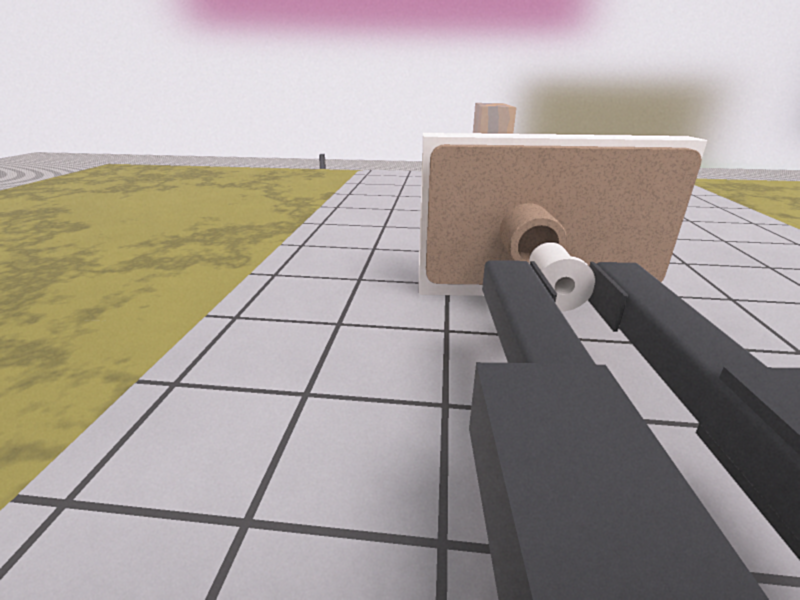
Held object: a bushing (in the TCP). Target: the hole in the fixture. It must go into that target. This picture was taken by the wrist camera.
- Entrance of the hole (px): (538, 244)
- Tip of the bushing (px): (548, 260)
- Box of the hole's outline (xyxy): [517, 225, 559, 263]
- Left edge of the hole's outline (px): (517, 244)
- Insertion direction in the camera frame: [0.01, -0.45, 0.89]
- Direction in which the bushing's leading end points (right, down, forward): [0.08, -0.43, 0.90]
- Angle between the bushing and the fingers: 4 degrees
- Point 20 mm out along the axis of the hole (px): (555, 266)
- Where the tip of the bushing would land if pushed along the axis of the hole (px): (539, 249)
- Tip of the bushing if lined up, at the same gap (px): (546, 255)

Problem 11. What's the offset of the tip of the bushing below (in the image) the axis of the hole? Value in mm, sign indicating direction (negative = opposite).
+1.9

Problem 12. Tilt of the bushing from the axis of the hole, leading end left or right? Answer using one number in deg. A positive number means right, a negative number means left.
+4
